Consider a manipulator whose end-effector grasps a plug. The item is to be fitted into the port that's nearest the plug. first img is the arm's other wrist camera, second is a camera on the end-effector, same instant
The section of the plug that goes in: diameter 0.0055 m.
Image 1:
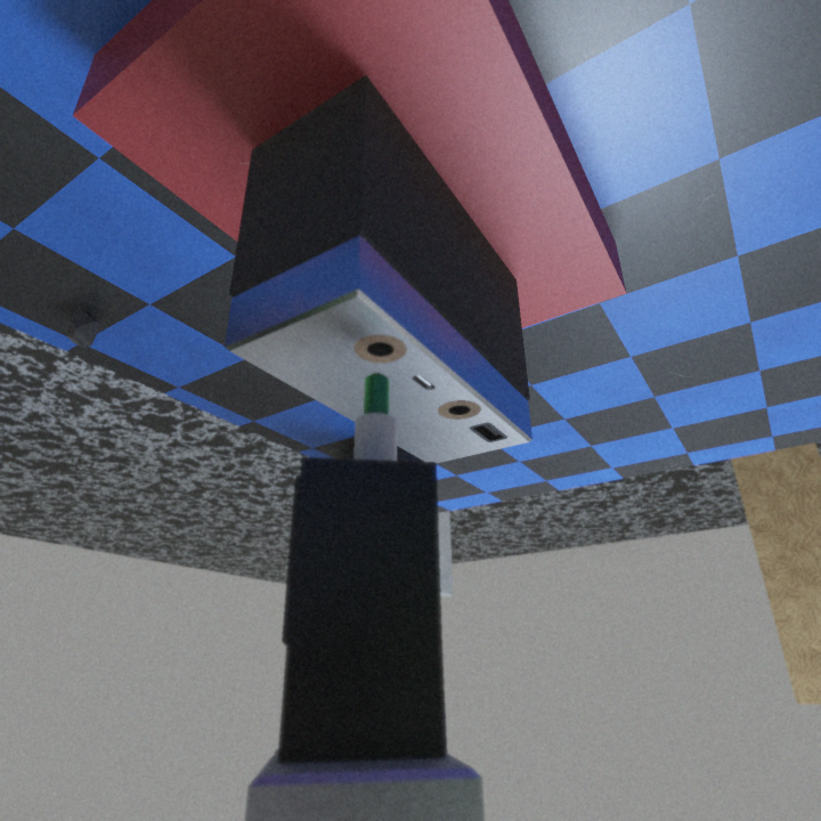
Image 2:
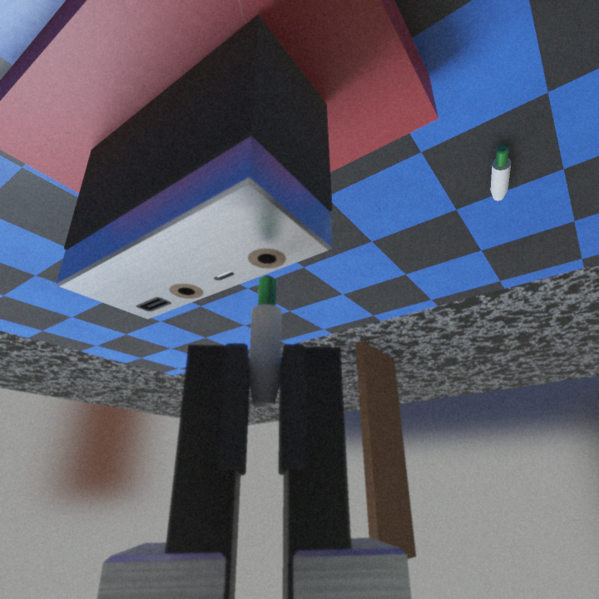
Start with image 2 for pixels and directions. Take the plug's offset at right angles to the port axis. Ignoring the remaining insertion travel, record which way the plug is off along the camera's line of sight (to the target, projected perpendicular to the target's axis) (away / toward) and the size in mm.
Toward, 1 mm
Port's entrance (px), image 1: (380, 349)
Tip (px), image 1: (377, 377)
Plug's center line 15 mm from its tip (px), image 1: (375, 439)
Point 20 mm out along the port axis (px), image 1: (379, 429)
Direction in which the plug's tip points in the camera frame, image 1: [-0.01, -0.90, 0.43]
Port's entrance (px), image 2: (267, 258)
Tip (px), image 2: (267, 278)
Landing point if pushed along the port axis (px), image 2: (268, 257)
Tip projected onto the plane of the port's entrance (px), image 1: (377, 348)
